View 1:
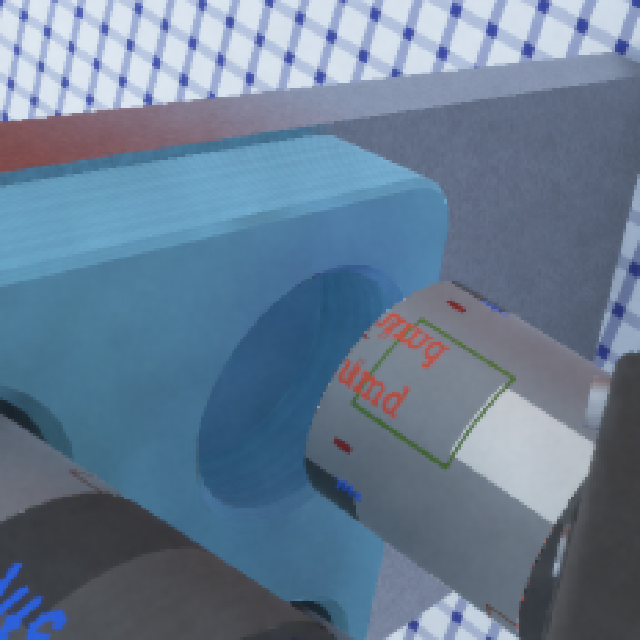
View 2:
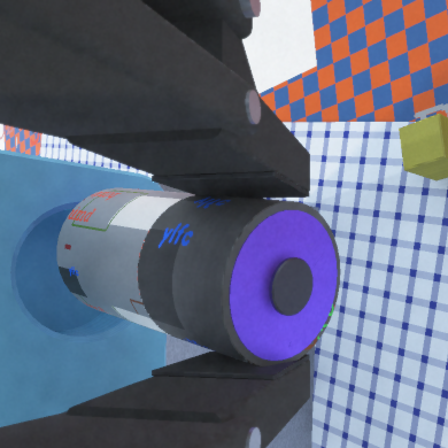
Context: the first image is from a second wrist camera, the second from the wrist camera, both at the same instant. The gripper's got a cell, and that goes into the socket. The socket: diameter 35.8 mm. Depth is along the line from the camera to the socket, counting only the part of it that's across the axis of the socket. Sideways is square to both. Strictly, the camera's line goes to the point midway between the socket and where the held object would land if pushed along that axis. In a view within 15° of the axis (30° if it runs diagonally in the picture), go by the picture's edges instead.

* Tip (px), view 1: (397, 388)
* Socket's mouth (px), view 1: (311, 393)
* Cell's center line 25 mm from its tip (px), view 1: (540, 484)
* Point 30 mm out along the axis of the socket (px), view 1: (479, 488)
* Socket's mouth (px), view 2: (90, 272)
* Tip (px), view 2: (121, 250)
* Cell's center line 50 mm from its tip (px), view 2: (251, 278)
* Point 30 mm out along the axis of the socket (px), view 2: (152, 277)
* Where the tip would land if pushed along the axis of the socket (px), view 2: (97, 250)
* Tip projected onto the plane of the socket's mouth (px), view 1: (327, 350)

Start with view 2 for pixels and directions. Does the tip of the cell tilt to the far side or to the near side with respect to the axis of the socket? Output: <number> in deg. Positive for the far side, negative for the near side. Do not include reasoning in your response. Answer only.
-0.5

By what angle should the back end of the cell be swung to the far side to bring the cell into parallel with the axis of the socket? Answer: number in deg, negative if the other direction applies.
-0.5

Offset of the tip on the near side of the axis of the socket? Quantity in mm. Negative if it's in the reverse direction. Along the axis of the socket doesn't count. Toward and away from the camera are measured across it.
-1.6

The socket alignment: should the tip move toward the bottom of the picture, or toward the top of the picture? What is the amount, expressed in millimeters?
Down, 6.3 mm

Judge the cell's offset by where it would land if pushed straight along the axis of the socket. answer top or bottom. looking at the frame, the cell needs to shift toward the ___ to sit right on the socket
bottom

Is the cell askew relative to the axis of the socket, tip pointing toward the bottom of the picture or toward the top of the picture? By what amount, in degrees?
Up, 5.8°

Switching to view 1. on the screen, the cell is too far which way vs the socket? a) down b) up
b

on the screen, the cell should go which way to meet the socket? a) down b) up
a
